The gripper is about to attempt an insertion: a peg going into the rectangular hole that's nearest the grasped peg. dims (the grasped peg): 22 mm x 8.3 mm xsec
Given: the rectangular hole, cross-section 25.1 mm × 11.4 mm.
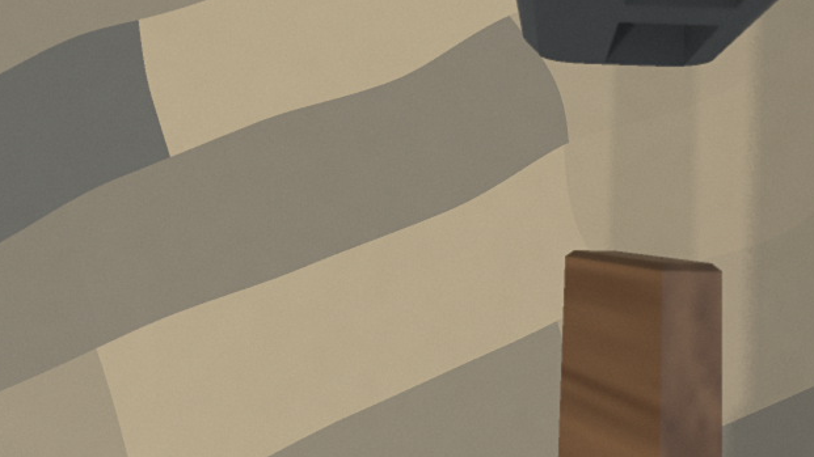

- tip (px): [637, 256]
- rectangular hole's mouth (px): [655, 46]
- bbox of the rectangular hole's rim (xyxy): [604, 22, 720, 65]
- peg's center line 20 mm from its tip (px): [634, 426]
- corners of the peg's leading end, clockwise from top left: [573, 250], [615, 250], [711, 263], [664, 262]
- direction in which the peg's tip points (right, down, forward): [0.04, -0.99, 0.16]
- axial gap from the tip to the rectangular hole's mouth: 26.4 mm
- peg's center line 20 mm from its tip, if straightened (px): [634, 426]
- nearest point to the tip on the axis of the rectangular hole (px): [651, 257]
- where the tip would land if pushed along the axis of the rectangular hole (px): [641, 48]
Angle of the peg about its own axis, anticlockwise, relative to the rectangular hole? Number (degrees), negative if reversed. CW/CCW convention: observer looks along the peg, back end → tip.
-28
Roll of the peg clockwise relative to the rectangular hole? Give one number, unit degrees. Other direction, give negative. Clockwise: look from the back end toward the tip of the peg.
+28
